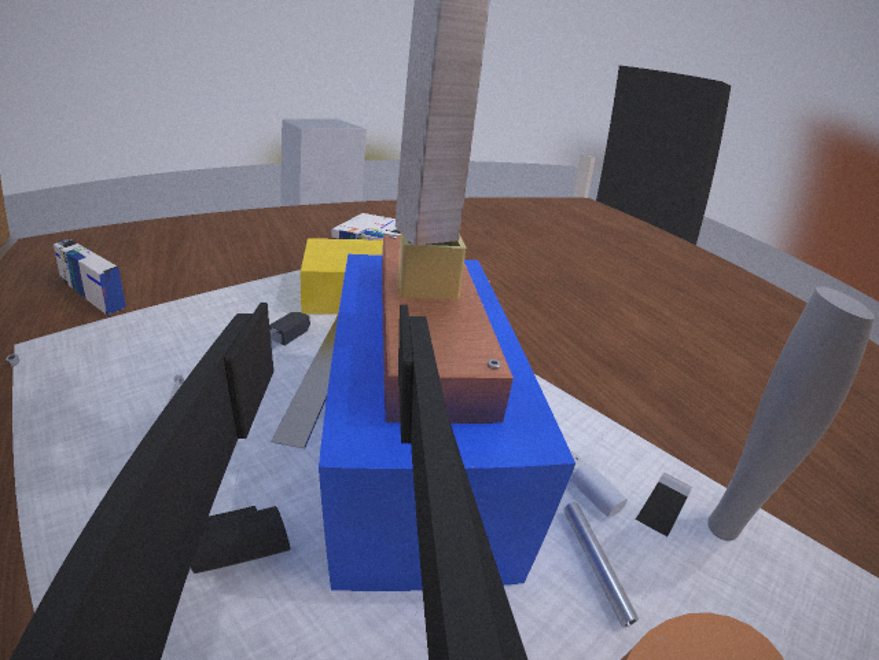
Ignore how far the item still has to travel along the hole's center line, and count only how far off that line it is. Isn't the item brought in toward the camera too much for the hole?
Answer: Yes
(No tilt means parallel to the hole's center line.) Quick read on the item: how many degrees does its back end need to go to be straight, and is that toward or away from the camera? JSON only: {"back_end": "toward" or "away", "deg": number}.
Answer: {"back_end": "away", "deg": 5}
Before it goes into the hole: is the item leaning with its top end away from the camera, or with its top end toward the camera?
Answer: toward
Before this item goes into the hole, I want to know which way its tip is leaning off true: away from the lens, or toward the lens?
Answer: Away from the lens
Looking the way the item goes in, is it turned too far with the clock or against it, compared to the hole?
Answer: Against it
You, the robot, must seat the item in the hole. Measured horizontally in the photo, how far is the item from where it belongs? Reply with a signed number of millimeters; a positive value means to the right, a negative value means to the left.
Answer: -2 mm
